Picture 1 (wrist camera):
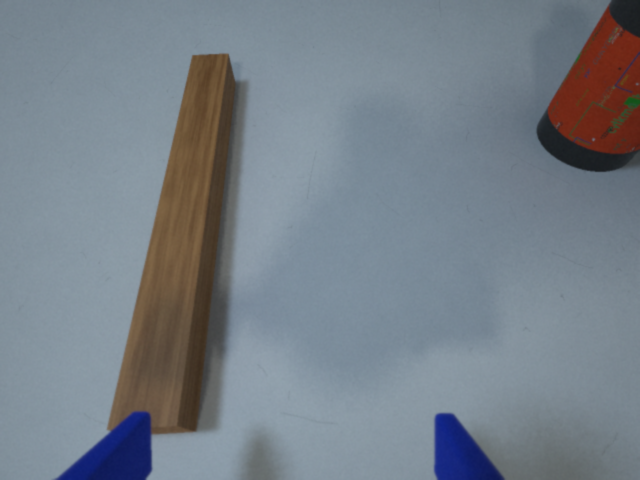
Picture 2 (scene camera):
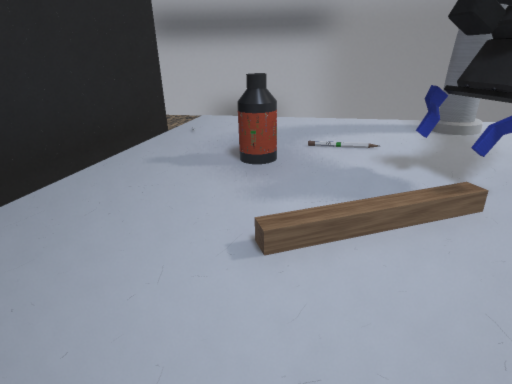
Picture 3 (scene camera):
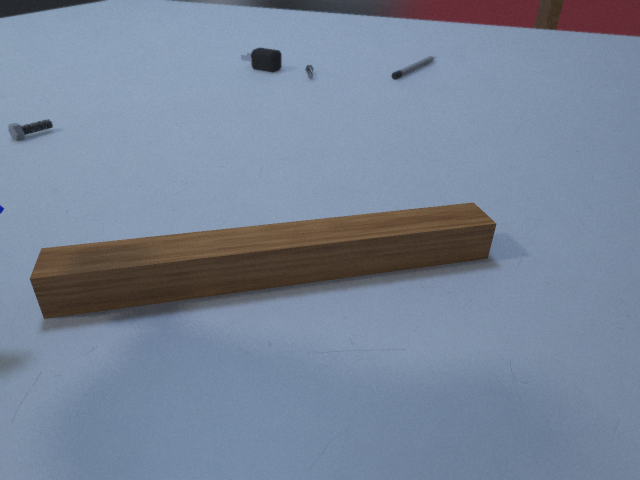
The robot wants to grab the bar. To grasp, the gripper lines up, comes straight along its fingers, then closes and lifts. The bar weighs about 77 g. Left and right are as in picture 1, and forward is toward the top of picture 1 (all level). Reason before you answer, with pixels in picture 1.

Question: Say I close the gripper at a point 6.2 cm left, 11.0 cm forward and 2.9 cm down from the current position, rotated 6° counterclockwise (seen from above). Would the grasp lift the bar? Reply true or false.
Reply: Open fingertips: (103, 203) and (258, 190)
Their height above the table: 2.3 cm
Way in: clear.
The fingers overlap it by 0.6 cm from their tips.
Width at the pads: 2.4 cm
Once gripped, the pads press on it head-on.
Weight: about 77 g
Center of mass: (193, 195)
The pads can hold that.
Answer: true
